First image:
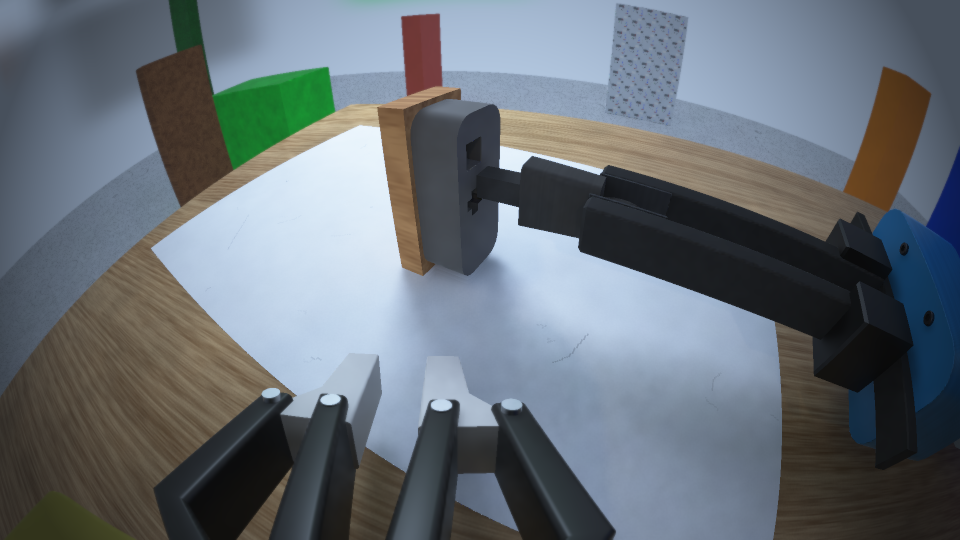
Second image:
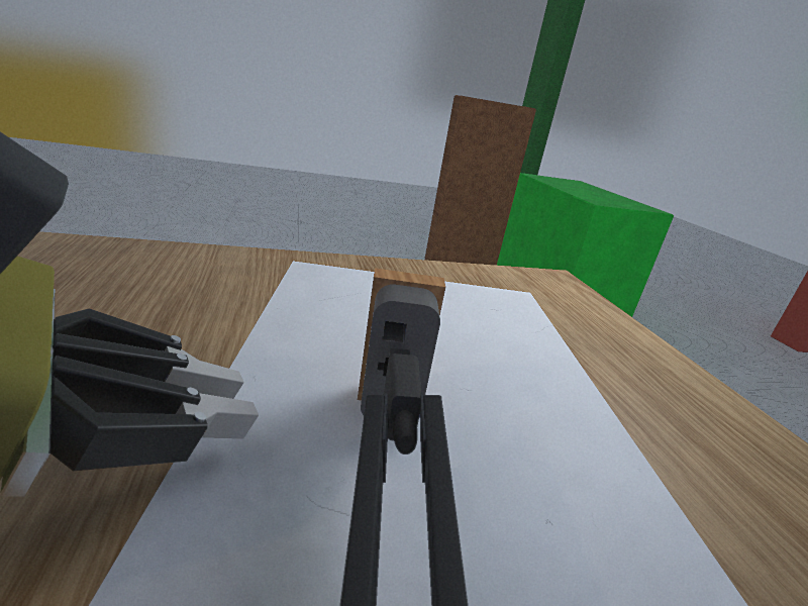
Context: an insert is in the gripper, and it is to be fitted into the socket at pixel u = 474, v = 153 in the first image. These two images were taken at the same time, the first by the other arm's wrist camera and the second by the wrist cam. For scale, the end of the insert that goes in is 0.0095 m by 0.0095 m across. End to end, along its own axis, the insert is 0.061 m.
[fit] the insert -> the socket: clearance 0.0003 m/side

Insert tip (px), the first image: [481, 181]
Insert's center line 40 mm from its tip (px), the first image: [582, 205]
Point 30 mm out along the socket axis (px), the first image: [551, 171]
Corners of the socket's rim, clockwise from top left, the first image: [466, 145], [480, 136], [481, 161], [467, 171]
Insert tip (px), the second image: [398, 356]
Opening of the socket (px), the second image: [394, 331]
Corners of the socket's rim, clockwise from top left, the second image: [385, 321], [406, 324], [403, 342], [382, 339]
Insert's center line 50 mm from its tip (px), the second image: [404, 425]
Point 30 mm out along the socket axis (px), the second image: [393, 366]
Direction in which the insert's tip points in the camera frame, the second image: [-0.06, -0.43, 0.90]
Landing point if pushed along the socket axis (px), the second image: [398, 355]
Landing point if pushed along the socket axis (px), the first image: [479, 180]

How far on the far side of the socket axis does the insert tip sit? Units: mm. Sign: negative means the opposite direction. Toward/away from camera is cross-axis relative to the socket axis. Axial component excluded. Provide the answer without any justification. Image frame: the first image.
+9.4

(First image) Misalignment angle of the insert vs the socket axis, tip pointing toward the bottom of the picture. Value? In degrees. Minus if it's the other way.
+2

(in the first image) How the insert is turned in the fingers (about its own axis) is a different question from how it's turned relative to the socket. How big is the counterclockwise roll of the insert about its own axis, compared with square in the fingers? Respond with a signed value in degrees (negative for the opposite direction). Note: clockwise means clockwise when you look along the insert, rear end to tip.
-8

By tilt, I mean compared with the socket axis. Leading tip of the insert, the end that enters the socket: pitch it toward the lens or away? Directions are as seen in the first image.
Away

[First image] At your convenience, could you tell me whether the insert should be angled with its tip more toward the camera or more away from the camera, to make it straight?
Away

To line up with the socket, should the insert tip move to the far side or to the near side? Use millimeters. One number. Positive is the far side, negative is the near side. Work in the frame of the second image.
-13.2

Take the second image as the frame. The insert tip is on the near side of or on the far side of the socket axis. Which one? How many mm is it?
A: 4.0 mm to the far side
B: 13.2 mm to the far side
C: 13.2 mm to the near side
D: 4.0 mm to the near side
B
